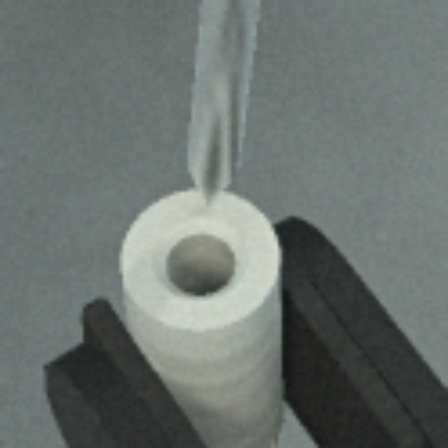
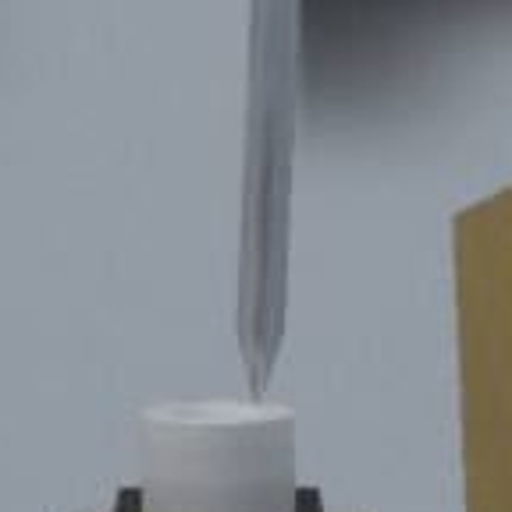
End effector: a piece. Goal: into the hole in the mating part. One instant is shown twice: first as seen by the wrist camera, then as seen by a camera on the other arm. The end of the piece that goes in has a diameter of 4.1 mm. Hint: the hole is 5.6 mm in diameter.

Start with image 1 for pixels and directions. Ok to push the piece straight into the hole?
Not yet. Tilt the piece's rear end 5 degrees left and 3 degrees farther from the camera, pivoting on its leading end. Shift the piece 1.0 mm left and 4.9 mm closer to the camera. Then push it straight in.
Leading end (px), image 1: (209, 201)
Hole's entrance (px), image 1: (200, 257)
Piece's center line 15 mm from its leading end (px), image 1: (219, 102)
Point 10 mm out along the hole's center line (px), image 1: (195, 189)
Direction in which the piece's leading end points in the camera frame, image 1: [-0.09, 0.67, 0.74]
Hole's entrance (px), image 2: (217, 412)
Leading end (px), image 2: (256, 403)
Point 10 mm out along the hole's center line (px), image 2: (216, 290)
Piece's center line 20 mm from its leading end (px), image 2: (267, 169)
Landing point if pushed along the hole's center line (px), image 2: (256, 405)
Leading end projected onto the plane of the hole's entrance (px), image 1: (209, 203)
